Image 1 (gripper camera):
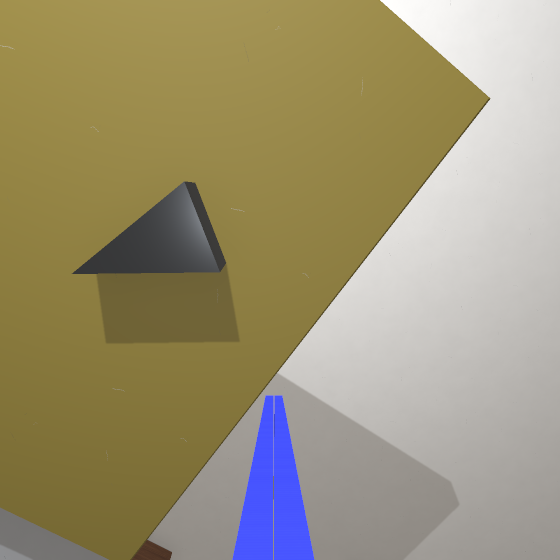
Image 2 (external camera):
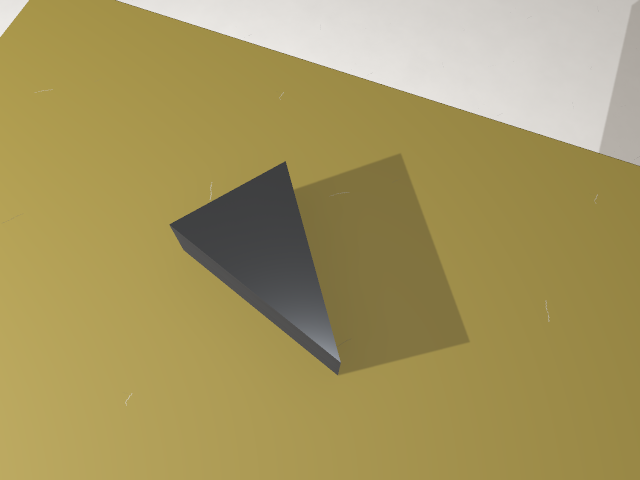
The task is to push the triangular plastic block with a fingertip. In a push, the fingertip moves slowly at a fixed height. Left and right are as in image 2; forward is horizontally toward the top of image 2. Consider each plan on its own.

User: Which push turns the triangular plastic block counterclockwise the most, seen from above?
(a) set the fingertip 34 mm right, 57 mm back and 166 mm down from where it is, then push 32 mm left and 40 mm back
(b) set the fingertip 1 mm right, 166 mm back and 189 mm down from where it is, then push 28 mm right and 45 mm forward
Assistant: (b)
